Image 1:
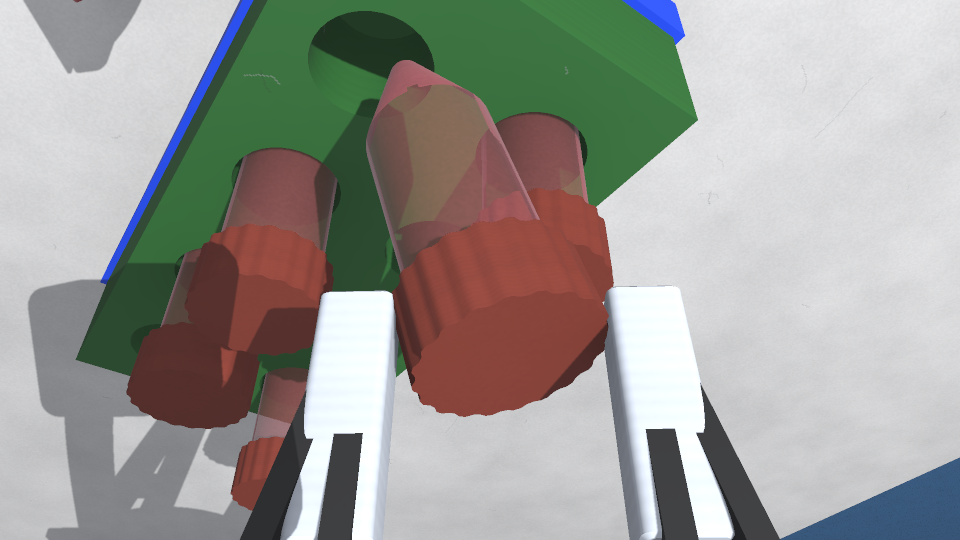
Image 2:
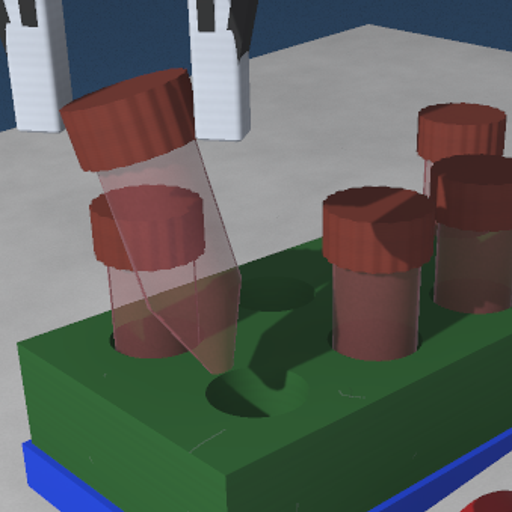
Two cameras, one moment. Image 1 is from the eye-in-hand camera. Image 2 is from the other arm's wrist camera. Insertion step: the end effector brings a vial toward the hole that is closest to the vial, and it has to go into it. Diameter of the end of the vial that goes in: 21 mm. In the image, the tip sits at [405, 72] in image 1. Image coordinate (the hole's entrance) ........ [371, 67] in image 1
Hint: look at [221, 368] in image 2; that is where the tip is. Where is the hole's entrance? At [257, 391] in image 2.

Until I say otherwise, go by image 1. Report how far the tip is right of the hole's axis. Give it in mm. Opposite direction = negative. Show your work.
Tip at [405, 72], hole at [371, 67]
Gap along the axis ≈ 7.2 mm
Pushed straight in, it lands at [407, 49]
Its miss has a component of 33.1 px right
Scale that way ≈ 5.46 px/mm
Offset = 33.1 / 5.46 = 6.1 mm
Answer: 6.1

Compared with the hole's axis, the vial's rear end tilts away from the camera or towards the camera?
Towards

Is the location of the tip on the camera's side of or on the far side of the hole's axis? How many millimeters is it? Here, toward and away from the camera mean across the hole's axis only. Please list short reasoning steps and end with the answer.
Image 1: tip at [405, 72], hole at [371, 67]
Image 2: tip at [221, 368], hole at [257, 391]
Let g be the gap along the axis, d the offset away from image 1's camera, and s the offset to the right in image 1
s ≈ 6.1 mm
In image 1 it looks -0.3 mm out along the axis: 0.58 g + 0.81 d - 0.03 s = -0.3
In image 2 it looks 5.2 mm out along the axis: 0.87 g + 0.44 d + 0.22 s = 5.2
Solving: g = 7.1 mm, d = -5.2 mm
Answer: Camera's side, 5.2 mm

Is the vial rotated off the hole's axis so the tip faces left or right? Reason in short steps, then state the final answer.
Tip at [405, 72]
50 mm back along its center line: [484, 283]
If it were straight, that would be at [382, 295]
The difference has a component of 99.1 px right
At about 7.39 px/mm, that's 99.1 / 7.39 = 13.4 mm
Its rear end leans asin(13.4 / 50) = 16° that way, so its tip points left
Answer: Left
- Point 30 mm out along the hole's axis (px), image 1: [355, 177]
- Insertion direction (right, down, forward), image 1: [0.00, -0.77, 0.64]
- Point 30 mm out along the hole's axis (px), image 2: [253, 268]
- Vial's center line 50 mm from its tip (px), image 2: [145, 151]
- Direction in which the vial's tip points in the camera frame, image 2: [0.27, 0.87, 0.42]
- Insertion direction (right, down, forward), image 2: [0.00, 0.88, 0.48]
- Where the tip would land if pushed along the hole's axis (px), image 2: [223, 396]

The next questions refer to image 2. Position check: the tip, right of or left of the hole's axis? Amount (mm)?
Left, 7.8 mm
